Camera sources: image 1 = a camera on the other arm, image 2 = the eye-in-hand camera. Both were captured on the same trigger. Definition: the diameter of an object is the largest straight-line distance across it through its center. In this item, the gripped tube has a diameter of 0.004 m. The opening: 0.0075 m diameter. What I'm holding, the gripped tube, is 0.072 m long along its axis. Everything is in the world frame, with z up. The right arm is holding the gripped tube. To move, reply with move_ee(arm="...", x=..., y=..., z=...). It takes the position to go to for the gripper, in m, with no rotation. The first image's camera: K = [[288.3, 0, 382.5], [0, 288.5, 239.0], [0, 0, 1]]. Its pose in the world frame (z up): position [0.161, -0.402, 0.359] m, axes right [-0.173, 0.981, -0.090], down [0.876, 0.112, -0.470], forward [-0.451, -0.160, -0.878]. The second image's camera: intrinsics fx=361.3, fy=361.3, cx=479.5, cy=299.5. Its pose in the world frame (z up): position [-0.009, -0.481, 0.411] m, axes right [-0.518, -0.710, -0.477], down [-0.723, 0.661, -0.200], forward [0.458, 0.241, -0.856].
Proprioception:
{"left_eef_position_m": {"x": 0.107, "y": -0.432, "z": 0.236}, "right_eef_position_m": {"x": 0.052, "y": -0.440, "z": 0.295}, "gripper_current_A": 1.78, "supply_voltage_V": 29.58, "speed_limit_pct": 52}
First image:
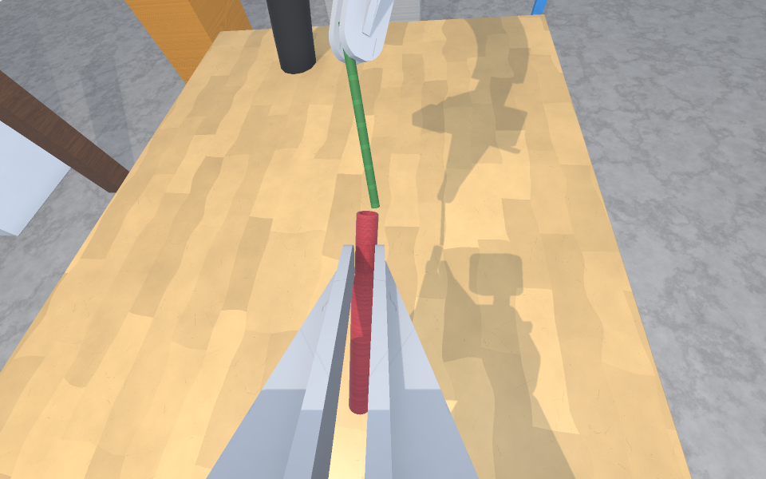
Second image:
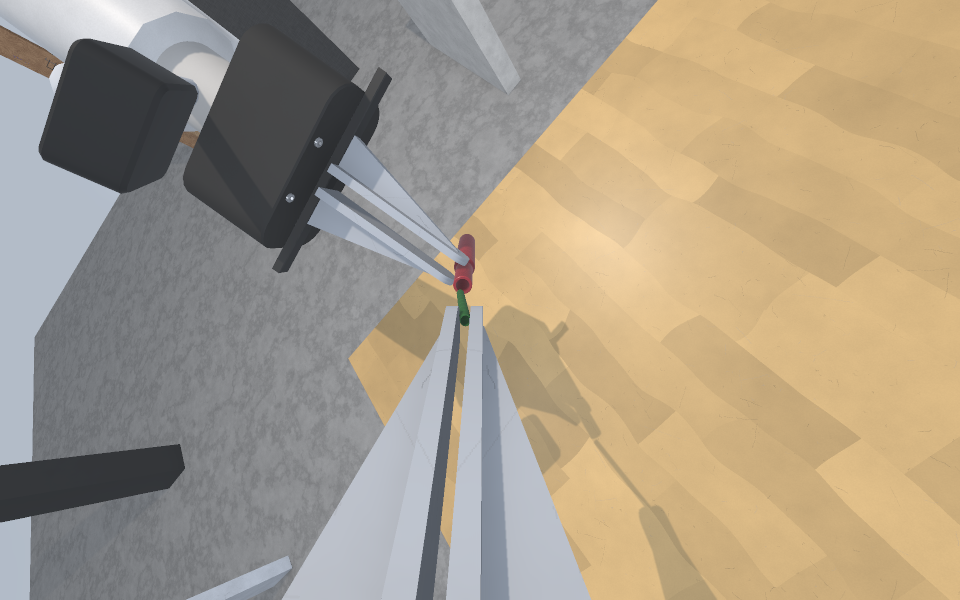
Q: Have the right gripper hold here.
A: move_ee(arm="right", x=0.052, y=-0.440, z=0.295)

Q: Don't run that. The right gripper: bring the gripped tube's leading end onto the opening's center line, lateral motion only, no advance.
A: move_ee(arm="right", x=0.053, y=-0.443, z=0.296)
